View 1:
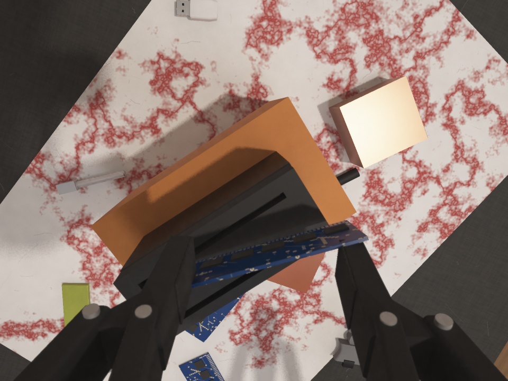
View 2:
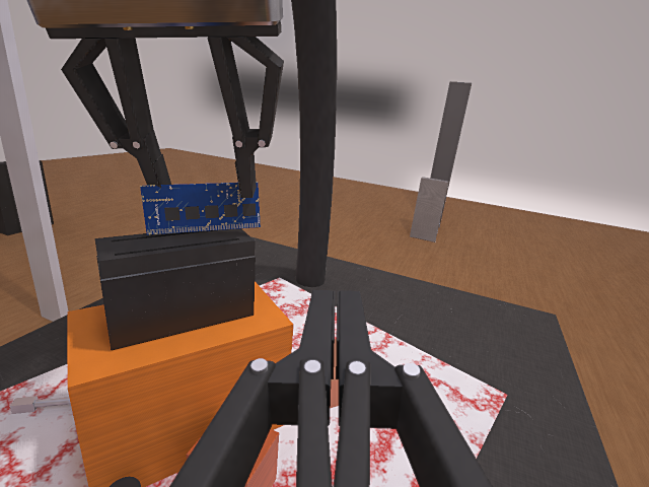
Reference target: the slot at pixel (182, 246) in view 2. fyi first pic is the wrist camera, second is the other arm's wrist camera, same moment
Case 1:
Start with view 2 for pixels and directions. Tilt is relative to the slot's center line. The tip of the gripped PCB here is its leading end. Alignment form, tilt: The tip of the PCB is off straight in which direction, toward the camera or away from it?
The tip is off straight by 9° toward the camera.
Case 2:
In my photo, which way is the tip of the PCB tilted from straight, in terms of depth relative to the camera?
Toward the camera
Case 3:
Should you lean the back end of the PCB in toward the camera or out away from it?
toward
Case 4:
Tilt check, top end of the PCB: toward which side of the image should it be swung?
Right
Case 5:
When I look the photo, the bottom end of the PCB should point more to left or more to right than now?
left
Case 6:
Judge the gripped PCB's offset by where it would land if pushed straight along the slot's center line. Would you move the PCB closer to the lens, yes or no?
Yes
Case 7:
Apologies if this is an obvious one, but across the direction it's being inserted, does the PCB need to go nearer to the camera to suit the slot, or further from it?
nearer
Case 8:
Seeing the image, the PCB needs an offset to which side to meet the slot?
The left
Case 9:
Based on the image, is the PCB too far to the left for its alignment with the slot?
No
